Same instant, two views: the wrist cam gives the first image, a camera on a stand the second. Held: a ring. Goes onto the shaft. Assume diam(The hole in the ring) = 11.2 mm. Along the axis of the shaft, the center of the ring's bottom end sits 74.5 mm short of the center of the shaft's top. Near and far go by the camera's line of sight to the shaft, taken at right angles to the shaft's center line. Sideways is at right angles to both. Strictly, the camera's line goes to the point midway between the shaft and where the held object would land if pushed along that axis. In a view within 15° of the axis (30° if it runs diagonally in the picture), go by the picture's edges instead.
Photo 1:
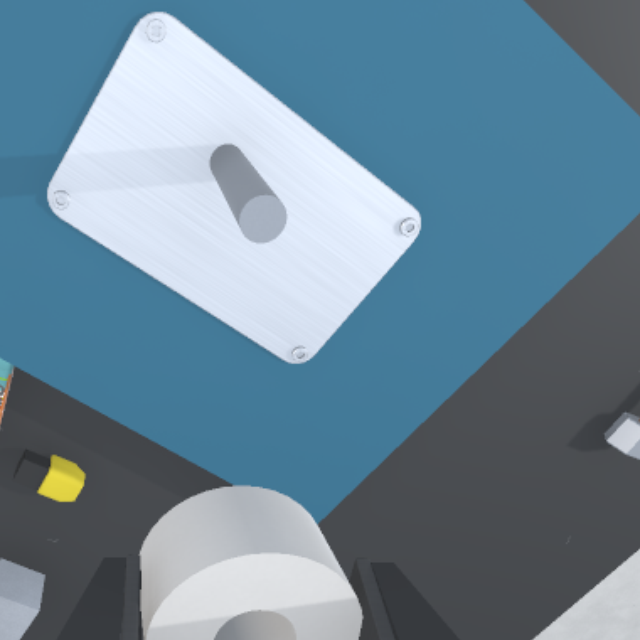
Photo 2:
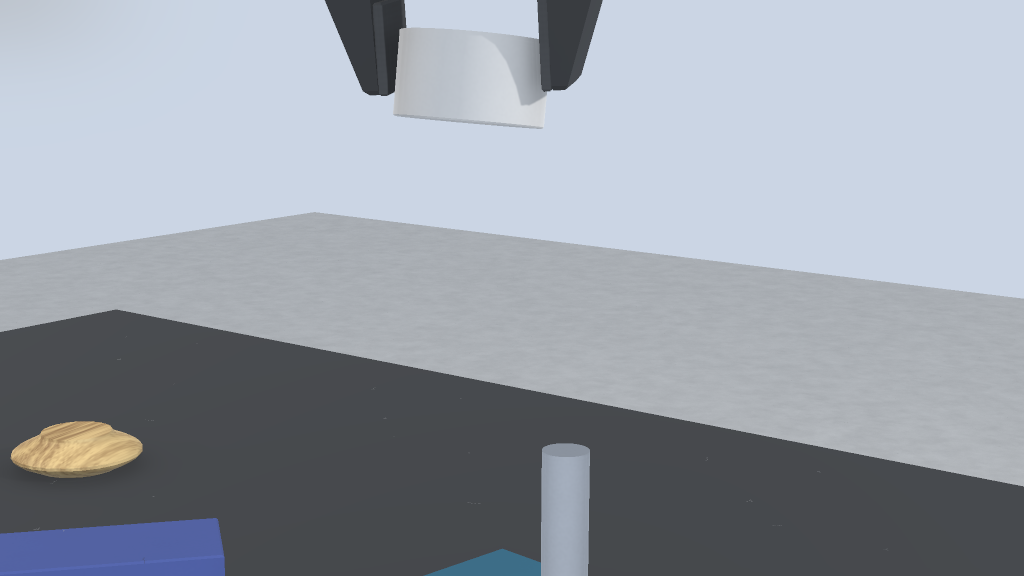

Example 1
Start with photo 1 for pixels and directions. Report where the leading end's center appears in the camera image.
(230, 565)
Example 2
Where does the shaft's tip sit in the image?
(263, 219)
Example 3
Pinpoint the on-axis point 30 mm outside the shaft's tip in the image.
(290, 262)
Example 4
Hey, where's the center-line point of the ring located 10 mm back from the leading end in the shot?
(244, 609)
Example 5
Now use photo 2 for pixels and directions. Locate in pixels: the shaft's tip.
(565, 450)
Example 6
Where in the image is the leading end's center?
(468, 122)
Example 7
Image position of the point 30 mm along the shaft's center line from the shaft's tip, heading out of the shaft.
(567, 317)
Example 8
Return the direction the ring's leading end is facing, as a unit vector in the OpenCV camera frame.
[-0.09, 0.99, 0.09]
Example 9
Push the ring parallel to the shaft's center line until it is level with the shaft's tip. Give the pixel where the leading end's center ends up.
(468, 492)
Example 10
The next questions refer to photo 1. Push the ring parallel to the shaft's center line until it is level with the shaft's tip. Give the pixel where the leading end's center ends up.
(193, 355)
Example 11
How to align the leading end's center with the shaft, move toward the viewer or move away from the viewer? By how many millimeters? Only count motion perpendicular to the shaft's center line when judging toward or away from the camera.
Toward, 25.9 mm
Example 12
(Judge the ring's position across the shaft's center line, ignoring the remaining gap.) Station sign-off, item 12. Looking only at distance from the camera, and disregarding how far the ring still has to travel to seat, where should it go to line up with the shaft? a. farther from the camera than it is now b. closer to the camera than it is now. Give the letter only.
b
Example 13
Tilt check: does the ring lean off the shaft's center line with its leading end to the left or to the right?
Left
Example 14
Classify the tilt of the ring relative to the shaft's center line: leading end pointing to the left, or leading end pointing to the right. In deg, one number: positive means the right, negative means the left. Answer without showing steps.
-6
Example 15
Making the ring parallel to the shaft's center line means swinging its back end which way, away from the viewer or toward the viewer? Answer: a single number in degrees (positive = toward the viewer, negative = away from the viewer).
-5
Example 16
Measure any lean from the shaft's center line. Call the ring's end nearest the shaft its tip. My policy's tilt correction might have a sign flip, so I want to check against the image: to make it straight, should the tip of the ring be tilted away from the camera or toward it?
The tip should be tilted toward the camera.
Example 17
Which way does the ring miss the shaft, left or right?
left
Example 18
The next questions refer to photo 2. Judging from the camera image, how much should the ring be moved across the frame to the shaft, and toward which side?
20.5 mm toward the right
